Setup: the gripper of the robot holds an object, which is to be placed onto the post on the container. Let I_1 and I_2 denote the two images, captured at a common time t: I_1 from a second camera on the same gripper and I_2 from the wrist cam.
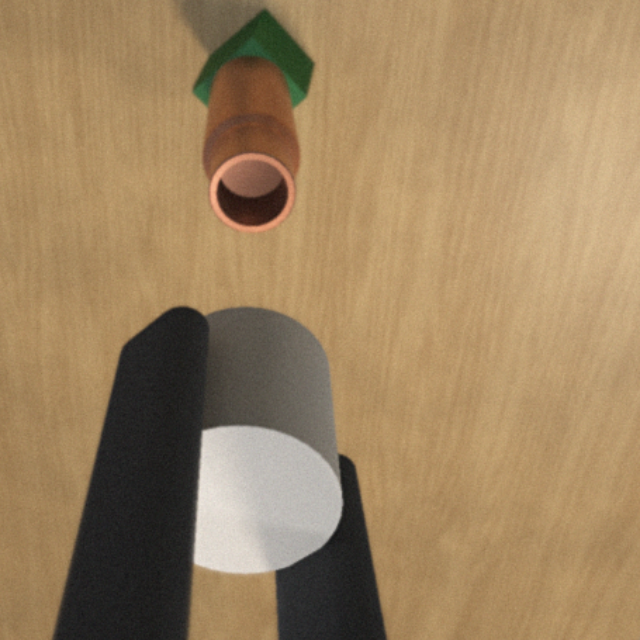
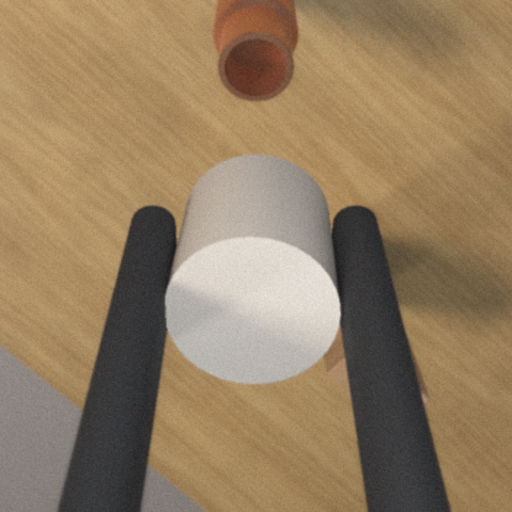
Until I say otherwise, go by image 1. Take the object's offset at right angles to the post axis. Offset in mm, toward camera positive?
-1 mm
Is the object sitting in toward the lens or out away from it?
out
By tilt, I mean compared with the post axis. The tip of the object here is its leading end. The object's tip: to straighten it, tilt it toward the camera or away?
Away, by 4°.
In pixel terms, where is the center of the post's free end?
[252, 193]
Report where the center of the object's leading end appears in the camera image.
[247, 375]
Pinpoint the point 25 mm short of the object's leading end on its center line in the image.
[242, 491]
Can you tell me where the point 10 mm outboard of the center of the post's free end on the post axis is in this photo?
[252, 210]
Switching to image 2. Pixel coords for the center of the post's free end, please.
[255, 68]
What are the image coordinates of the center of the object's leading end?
[257, 218]
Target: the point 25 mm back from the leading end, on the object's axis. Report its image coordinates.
[252, 304]
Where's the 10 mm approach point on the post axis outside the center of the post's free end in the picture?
[255, 83]
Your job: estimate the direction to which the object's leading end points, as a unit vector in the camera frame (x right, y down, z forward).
[0.03, -0.34, 0.94]
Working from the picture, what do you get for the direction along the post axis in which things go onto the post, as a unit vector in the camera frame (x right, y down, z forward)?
[0.00, -0.40, 0.92]
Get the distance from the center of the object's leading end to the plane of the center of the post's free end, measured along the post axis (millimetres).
74 mm
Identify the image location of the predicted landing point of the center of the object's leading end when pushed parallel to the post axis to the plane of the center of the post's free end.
[256, 61]
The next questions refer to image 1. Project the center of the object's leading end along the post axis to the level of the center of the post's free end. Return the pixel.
[245, 198]
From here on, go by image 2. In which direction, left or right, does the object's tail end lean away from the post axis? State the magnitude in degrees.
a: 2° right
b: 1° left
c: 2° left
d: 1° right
c
